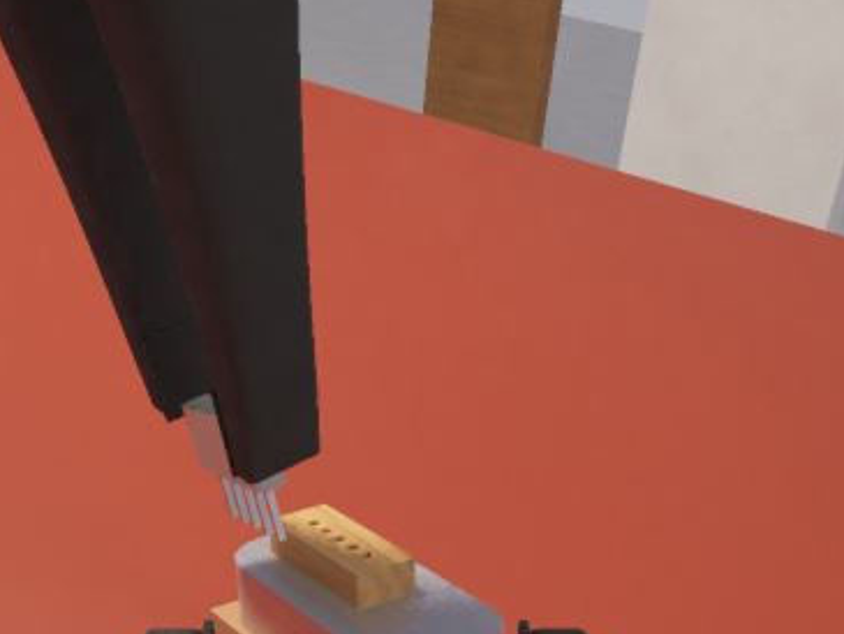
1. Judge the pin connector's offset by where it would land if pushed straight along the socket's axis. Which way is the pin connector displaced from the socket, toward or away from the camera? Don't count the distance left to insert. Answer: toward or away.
toward
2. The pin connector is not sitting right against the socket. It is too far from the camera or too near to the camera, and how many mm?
Too near to the camera, by 6 mm.
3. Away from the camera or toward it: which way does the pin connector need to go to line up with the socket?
away
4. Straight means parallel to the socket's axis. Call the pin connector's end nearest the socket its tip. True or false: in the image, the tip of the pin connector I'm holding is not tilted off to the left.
True
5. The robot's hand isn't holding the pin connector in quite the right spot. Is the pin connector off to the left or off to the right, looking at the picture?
It's off to the left.
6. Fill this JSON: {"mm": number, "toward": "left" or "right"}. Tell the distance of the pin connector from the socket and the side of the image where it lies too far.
{"mm": 17, "toward": "left"}
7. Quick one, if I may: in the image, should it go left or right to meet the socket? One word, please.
right
